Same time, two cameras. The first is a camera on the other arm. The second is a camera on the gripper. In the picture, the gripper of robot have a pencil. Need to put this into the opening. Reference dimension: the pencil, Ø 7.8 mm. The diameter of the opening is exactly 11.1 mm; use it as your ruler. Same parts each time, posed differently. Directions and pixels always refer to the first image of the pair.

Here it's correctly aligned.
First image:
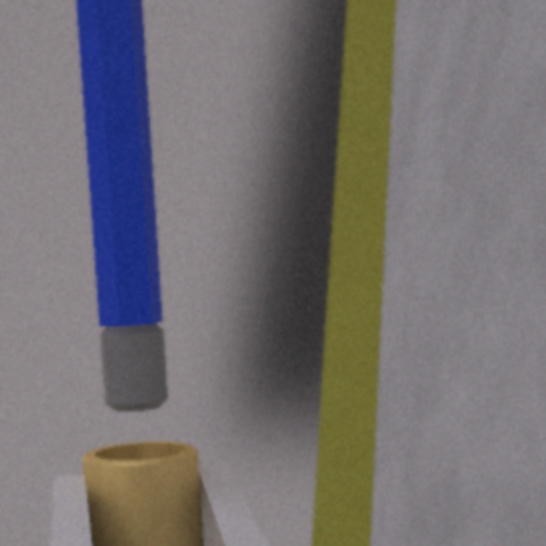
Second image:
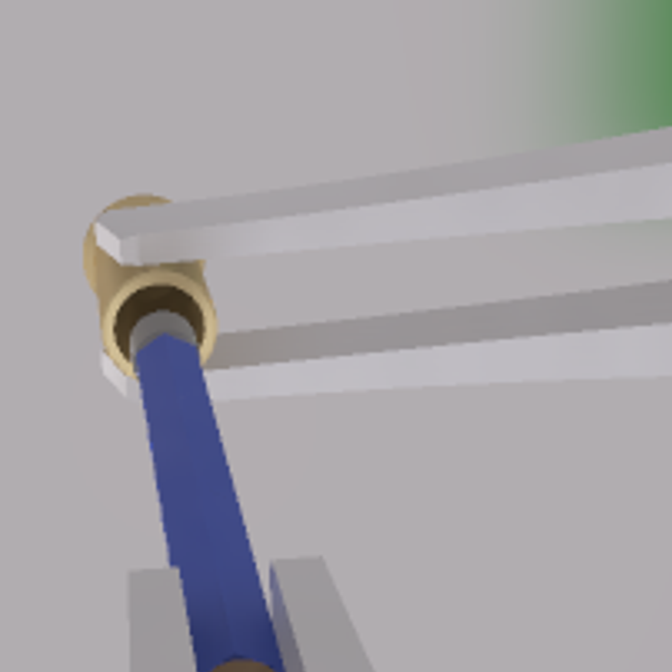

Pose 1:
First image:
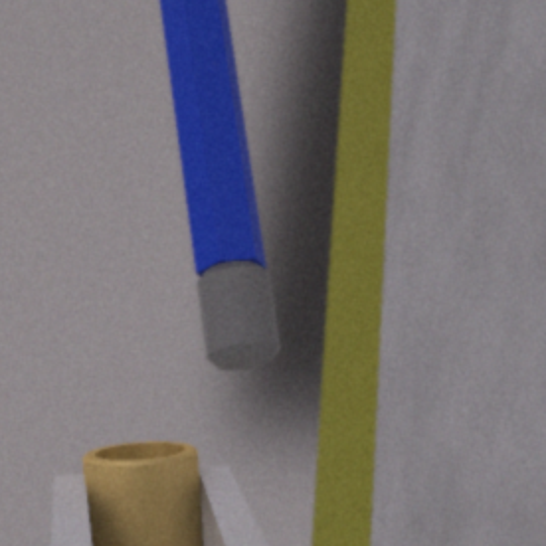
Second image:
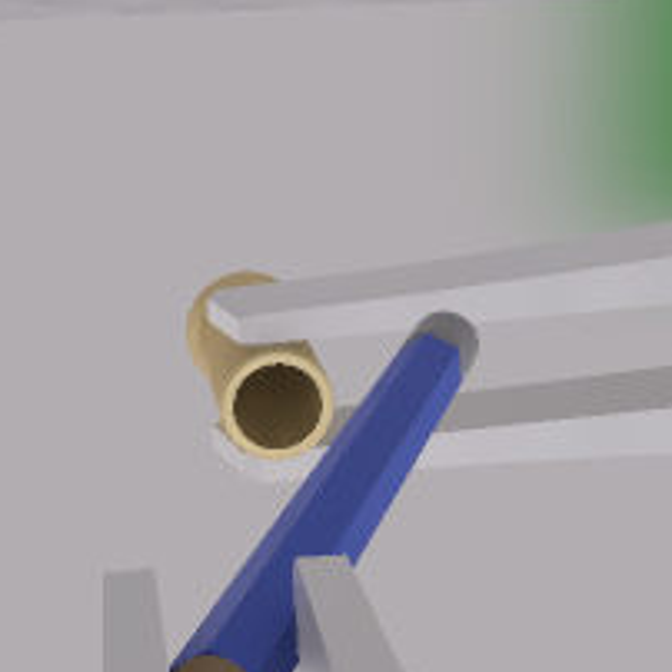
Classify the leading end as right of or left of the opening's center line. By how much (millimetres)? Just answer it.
12 mm right
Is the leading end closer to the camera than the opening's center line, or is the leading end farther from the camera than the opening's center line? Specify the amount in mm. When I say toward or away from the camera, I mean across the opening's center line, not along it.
17 mm closer
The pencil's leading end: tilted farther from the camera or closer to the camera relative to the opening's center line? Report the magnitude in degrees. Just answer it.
22° closer
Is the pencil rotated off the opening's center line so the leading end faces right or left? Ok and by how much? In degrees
4° right
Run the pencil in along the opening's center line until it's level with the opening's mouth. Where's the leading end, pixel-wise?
[250, 473]

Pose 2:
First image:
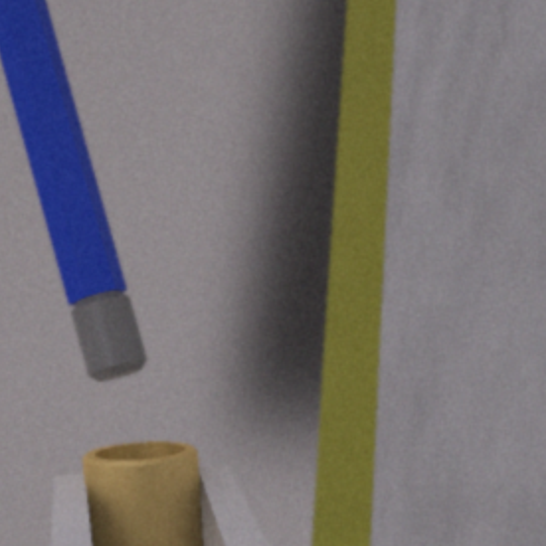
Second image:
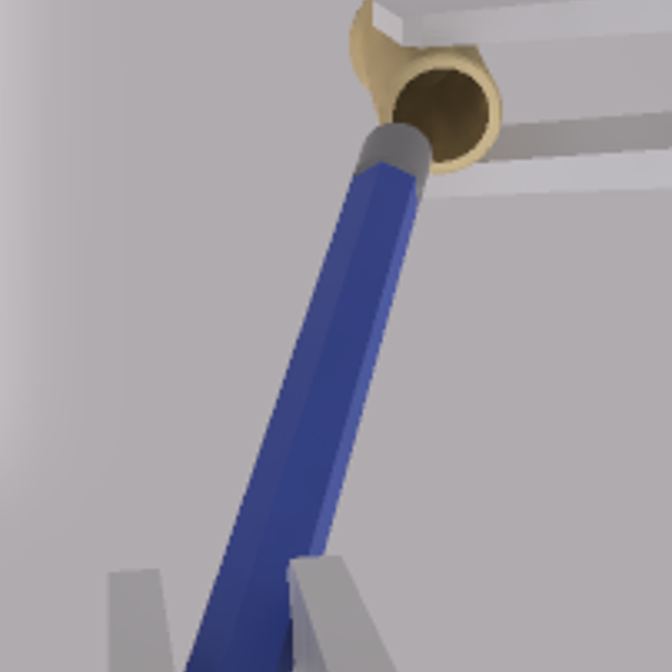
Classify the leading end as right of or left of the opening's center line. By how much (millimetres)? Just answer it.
2 mm left
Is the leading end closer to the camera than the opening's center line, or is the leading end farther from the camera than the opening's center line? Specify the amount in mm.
5 mm farther
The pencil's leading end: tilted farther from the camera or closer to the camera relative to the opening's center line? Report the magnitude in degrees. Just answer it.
12° closer
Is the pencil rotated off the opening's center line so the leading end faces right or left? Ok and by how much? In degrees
12° right
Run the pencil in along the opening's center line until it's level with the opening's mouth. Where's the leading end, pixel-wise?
[124, 444]

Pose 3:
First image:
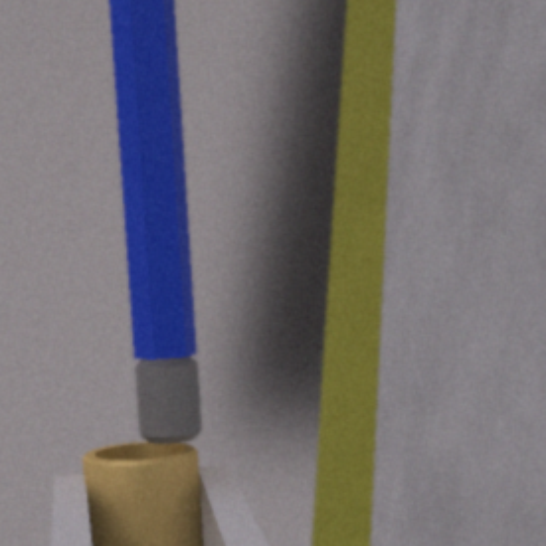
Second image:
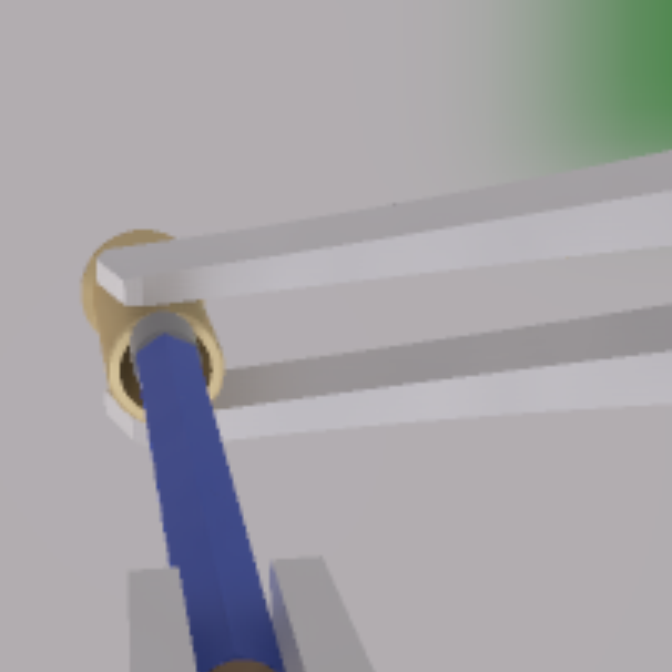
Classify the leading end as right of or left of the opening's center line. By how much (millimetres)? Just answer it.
4 mm right
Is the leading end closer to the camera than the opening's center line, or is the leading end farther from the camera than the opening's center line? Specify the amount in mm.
1 mm farther
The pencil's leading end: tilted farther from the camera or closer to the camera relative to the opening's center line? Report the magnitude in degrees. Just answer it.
1° closer
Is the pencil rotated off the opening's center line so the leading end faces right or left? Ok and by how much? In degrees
0°
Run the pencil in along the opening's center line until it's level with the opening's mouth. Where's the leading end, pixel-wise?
[171, 448]

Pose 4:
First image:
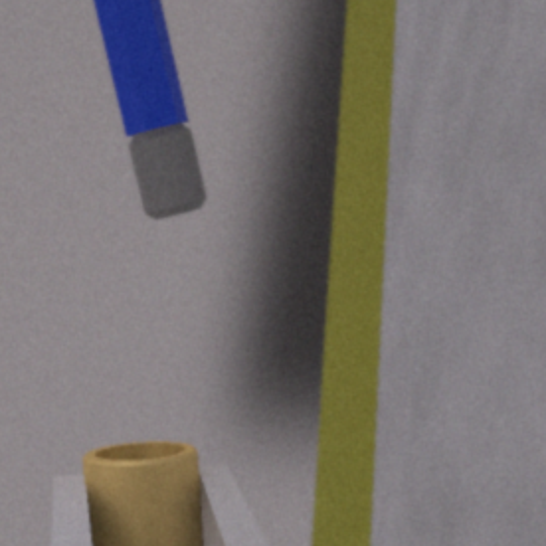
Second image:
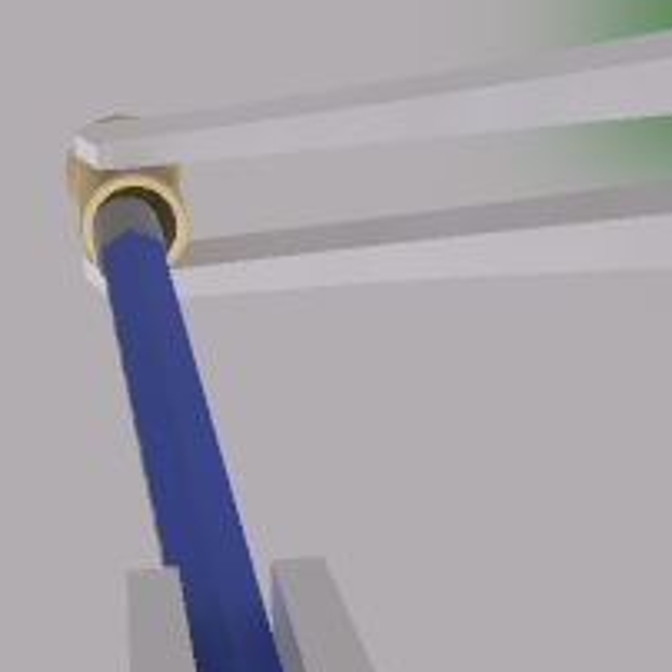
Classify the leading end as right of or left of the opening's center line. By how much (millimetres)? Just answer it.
6 mm right
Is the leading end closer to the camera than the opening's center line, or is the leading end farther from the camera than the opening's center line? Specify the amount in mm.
3 mm farther
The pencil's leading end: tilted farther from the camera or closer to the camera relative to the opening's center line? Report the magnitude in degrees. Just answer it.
3° farther
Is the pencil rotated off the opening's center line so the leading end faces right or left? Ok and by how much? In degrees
10° right
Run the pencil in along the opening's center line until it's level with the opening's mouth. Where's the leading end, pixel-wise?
[191, 444]

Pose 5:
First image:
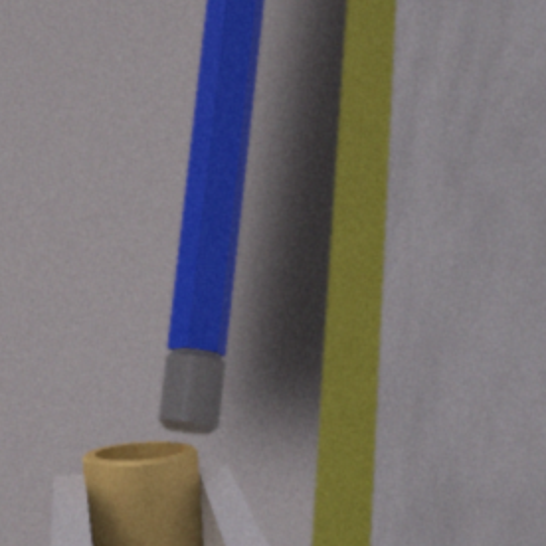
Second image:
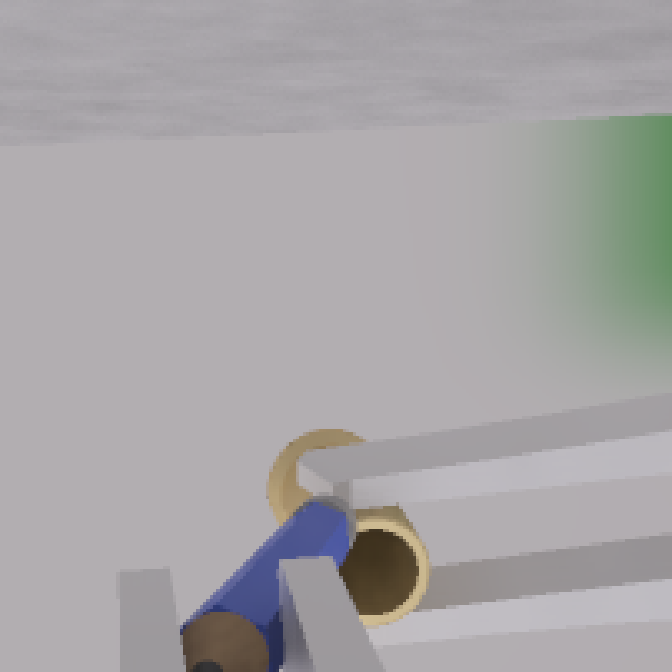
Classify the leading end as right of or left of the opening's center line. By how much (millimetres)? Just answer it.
6 mm right
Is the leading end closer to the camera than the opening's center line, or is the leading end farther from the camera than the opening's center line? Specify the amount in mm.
6 mm farther
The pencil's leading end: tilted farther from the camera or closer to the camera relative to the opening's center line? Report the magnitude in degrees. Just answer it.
13° closer
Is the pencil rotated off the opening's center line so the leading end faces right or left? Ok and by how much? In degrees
10° left
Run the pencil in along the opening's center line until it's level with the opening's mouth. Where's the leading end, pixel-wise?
[188, 439]
